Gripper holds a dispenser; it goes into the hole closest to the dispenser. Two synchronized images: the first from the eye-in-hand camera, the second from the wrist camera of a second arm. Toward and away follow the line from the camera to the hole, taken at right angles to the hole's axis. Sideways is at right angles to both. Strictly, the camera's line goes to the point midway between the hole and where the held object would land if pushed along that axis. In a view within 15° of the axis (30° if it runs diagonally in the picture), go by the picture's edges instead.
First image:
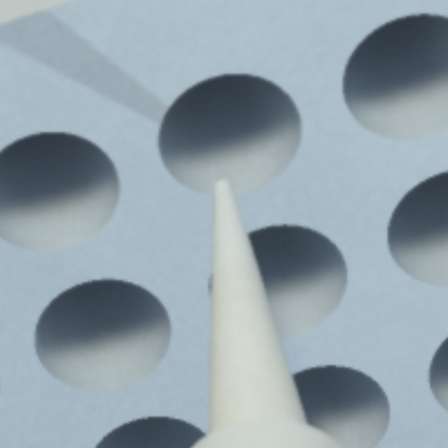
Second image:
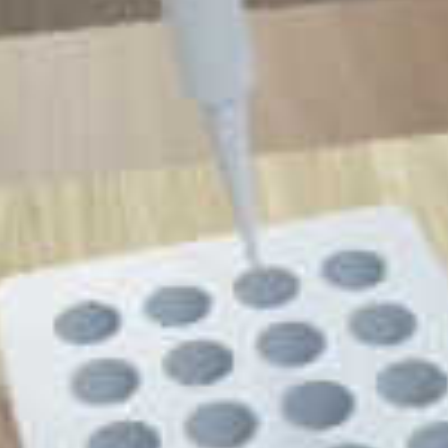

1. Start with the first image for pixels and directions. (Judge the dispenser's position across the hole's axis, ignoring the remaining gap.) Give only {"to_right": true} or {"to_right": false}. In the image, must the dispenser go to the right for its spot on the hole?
{"to_right": true}

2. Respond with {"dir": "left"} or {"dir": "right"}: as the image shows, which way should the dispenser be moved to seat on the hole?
{"dir": "right"}

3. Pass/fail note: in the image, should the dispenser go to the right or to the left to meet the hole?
To the right

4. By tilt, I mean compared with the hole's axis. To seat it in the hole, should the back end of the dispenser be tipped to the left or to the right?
right

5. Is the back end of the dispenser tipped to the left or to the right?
left

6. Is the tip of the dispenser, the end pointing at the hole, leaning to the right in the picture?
Yes

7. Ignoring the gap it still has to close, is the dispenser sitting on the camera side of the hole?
No
